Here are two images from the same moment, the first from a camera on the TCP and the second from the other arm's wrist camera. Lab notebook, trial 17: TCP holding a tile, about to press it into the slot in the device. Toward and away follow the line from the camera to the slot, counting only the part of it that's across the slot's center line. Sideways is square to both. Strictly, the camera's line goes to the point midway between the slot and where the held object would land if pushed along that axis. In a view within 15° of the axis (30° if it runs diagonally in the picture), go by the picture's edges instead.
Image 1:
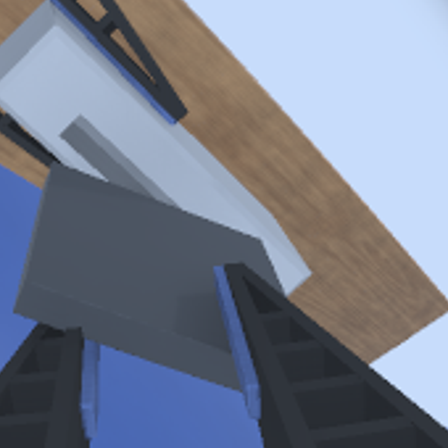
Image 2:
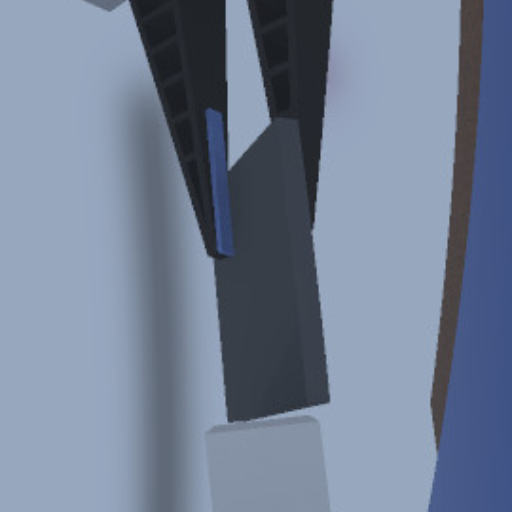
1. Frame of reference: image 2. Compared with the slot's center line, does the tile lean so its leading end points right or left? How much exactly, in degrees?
Left, 1°

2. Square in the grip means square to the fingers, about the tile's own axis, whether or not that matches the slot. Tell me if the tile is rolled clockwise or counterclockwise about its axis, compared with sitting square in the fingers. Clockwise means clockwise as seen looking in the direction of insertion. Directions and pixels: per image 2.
Clockwise

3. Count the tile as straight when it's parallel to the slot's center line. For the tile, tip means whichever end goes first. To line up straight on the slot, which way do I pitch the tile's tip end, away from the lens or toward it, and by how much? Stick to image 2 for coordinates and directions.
Toward the lens, 7°

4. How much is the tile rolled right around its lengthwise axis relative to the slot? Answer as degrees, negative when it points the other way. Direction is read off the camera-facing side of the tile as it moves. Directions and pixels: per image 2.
24

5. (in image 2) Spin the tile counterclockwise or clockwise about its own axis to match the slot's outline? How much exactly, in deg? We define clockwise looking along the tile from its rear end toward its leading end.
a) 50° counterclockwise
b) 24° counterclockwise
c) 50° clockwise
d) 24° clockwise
d
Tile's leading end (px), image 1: (154, 212)
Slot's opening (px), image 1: (148, 197)
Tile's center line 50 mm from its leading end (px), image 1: (168, 315)
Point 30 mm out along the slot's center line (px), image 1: (172, 258)
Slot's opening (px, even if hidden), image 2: (276, 448)
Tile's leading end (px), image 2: (272, 414)
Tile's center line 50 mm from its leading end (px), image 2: (252, 205)
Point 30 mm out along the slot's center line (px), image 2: (261, 321)
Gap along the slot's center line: 7.9 mm
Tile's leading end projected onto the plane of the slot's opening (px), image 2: (276, 448)
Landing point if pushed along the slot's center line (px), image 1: (148, 197)
